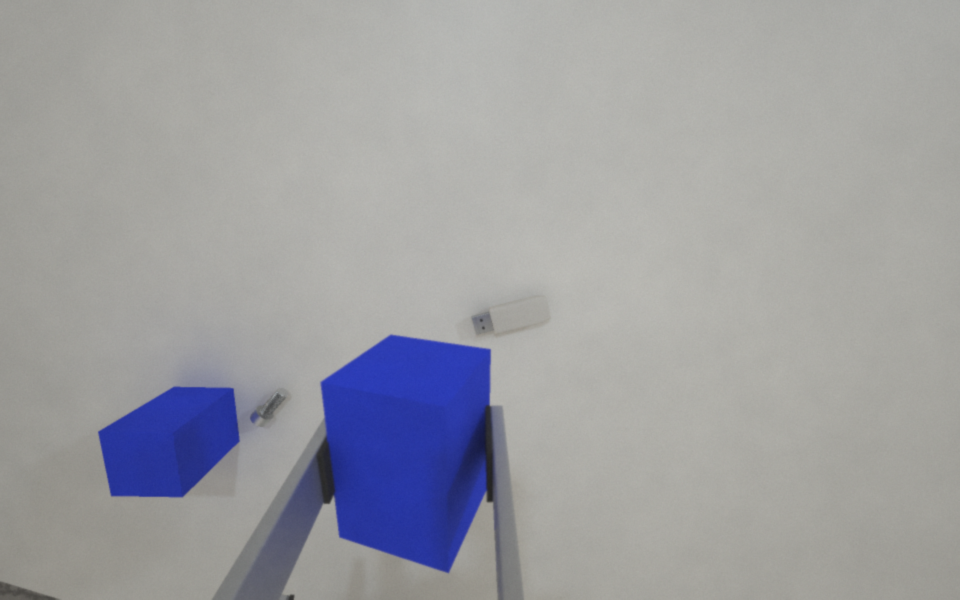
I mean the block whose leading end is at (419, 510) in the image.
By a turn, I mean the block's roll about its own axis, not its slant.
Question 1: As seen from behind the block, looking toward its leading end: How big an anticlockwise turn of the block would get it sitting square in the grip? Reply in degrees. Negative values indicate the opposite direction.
19
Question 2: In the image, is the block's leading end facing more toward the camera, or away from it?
Away
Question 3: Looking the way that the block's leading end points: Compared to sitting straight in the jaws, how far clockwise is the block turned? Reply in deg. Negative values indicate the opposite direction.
19
